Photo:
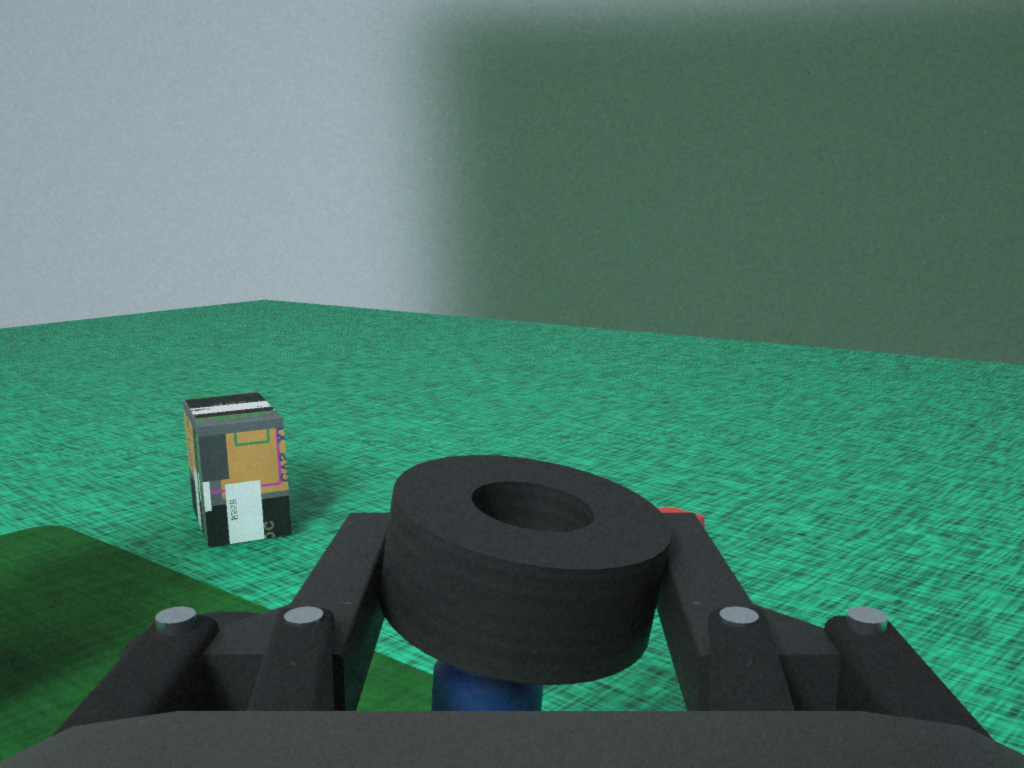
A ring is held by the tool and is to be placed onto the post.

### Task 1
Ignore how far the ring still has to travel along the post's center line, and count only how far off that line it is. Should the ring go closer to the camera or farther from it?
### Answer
Farther
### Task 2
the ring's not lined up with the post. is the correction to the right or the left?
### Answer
to the left
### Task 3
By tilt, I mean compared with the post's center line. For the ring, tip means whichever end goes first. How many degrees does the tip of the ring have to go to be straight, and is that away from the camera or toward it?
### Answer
6.5°, toward the camera
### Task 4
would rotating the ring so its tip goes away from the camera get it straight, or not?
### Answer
no
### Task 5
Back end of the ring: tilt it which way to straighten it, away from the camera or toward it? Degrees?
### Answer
Away from the camera, 6.5°
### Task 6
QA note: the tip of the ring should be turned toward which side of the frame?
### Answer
Right
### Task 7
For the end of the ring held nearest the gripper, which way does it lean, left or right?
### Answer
right
